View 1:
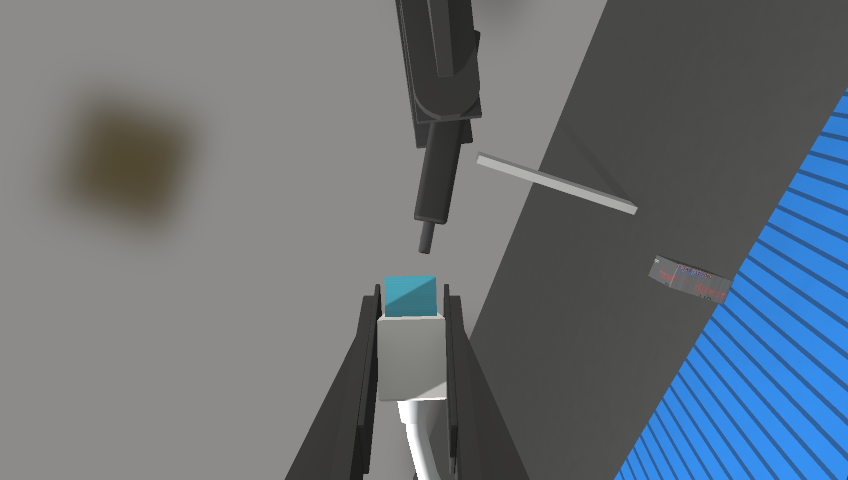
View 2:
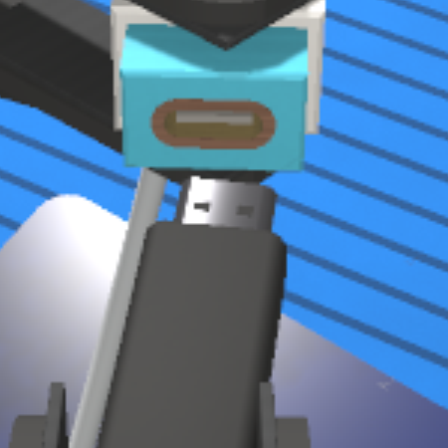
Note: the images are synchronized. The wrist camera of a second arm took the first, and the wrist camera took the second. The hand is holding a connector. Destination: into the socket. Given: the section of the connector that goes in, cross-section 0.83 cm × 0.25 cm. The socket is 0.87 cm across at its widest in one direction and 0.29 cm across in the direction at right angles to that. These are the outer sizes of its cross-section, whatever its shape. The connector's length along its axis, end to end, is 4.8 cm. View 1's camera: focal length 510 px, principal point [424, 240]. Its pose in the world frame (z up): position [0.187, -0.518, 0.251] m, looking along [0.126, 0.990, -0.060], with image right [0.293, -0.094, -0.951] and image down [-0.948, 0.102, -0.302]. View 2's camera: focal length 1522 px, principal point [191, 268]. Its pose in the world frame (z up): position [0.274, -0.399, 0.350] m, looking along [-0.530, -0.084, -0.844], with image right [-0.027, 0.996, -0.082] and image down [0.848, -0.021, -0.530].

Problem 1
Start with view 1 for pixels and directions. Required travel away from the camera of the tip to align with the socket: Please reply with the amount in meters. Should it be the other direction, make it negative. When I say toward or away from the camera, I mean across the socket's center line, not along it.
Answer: -0.0016
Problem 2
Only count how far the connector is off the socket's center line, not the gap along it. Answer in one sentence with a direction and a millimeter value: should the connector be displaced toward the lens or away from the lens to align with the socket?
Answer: It should be displaced 1.6 mm toward the lens.
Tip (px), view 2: [229, 189]
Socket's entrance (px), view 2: [213, 124]
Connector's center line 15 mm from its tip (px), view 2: [202, 328]
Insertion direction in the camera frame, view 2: [0.05, -0.64, 0.77]
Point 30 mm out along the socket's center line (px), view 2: [196, 359]
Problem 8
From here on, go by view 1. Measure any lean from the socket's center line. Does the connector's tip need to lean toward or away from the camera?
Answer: It needs to lean toward the camera.
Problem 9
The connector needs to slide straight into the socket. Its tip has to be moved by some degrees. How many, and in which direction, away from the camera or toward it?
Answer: 6.1 degrees, toward the camera.
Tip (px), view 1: [423, 253]
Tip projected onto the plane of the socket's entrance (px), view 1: [424, 277]
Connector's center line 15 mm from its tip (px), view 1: [435, 185]
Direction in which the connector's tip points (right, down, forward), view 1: [-0.18, 0.98, 0.00]
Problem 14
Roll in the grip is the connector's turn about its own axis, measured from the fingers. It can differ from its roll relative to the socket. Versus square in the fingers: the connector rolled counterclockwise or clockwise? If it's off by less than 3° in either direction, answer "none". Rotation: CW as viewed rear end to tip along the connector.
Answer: none
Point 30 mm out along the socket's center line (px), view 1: [407, 141]
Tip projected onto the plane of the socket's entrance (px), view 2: [231, 153]
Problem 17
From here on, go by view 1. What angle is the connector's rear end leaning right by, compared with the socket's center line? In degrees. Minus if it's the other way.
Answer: 11.6
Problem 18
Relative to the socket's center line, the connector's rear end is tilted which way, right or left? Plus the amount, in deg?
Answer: 11.6° right
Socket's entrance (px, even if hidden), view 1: [410, 277]
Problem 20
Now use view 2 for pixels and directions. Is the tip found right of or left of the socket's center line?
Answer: Right
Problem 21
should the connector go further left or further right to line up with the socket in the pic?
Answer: further left
